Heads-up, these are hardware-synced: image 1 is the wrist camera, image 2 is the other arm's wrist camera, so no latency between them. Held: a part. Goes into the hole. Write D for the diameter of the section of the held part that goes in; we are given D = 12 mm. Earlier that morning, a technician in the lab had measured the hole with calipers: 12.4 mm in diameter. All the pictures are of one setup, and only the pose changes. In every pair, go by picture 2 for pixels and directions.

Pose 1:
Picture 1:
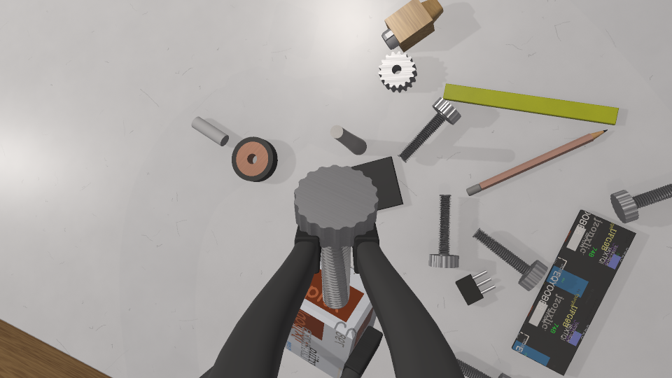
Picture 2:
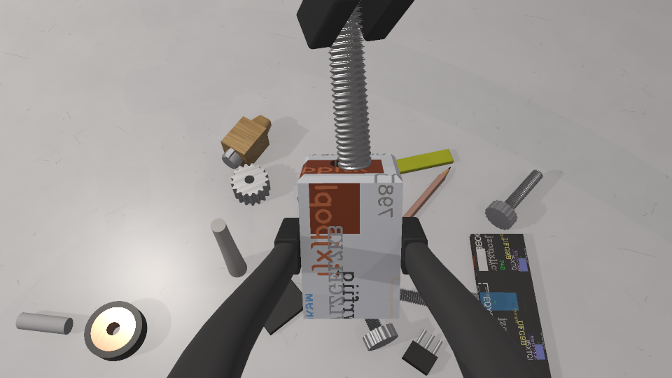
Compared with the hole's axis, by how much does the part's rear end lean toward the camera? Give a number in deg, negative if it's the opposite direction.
2

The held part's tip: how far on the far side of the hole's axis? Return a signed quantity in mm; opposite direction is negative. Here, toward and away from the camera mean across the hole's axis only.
-4.9

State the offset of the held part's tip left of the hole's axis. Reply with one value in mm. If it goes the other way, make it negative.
-2.7
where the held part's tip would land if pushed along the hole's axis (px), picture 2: (354, 166)

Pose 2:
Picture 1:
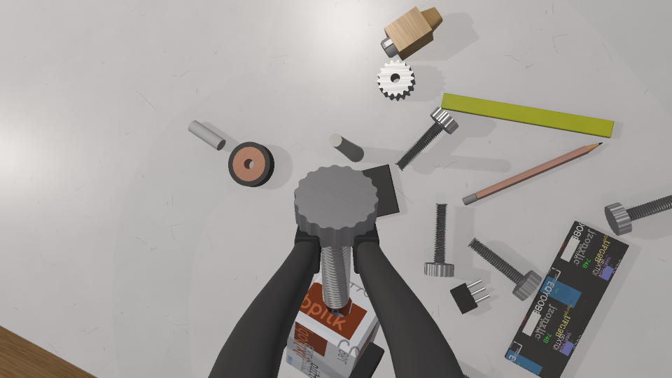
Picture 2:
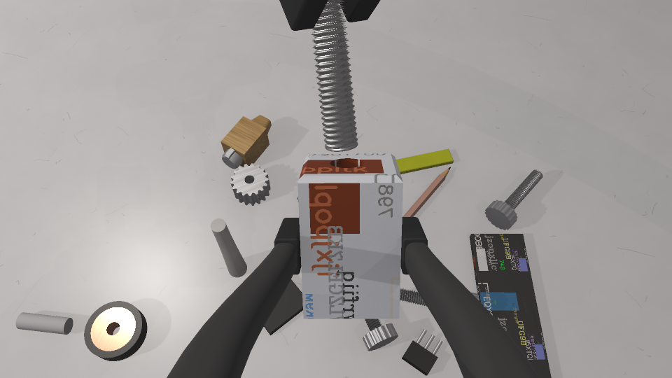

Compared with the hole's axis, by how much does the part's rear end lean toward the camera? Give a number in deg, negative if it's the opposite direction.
2

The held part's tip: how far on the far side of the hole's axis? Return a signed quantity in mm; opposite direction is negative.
-1.2

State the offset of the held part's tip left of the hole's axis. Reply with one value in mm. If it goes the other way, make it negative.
1.9
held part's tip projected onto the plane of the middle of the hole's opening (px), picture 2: (341, 164)

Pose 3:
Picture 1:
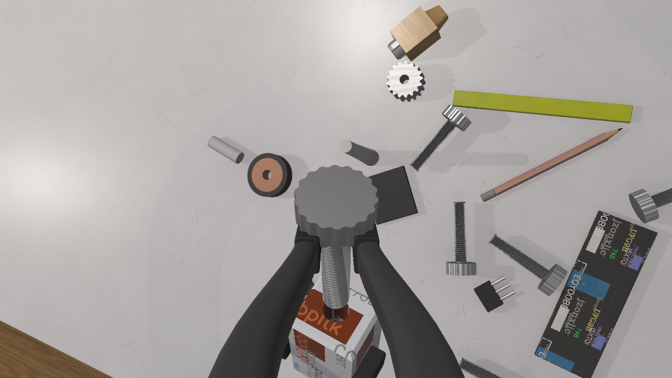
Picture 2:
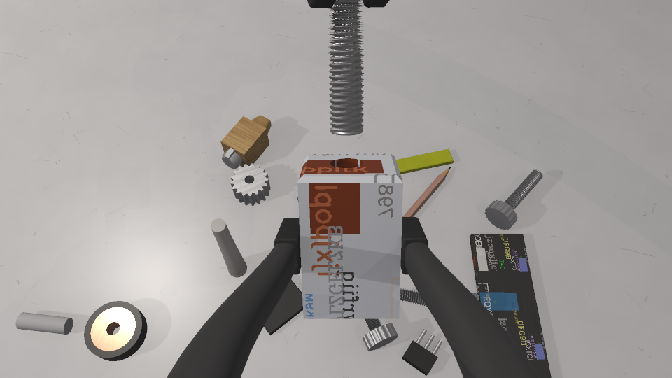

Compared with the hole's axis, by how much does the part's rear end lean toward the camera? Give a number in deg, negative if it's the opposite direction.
0

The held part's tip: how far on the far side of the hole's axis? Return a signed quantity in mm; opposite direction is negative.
0.0

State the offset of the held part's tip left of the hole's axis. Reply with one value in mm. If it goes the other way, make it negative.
0.0
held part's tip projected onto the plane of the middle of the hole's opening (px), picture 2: (347, 163)

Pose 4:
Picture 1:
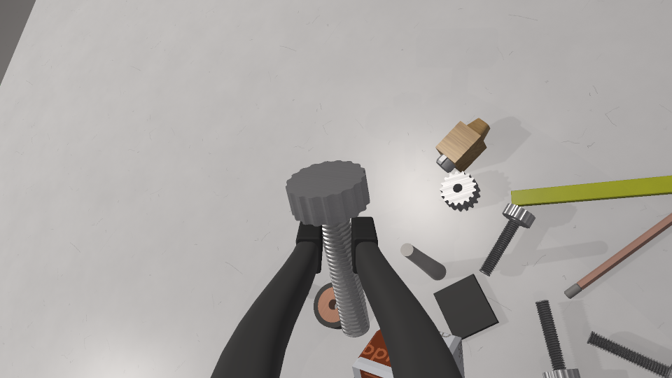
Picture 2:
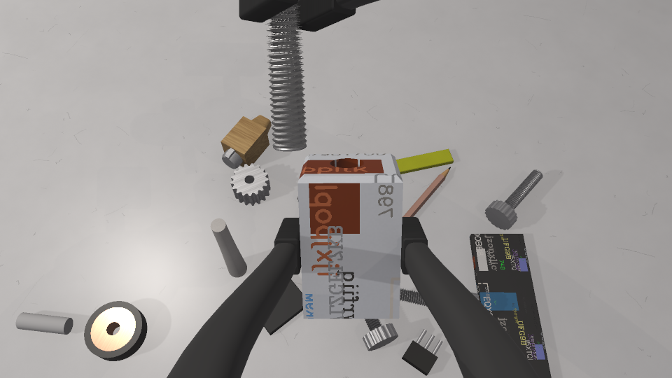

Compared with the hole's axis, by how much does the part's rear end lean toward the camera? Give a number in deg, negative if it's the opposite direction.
0

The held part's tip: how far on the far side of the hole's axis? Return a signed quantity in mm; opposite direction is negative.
-3.8

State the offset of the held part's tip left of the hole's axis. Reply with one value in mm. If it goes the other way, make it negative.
19.8
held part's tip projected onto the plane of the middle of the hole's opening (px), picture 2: (290, 167)
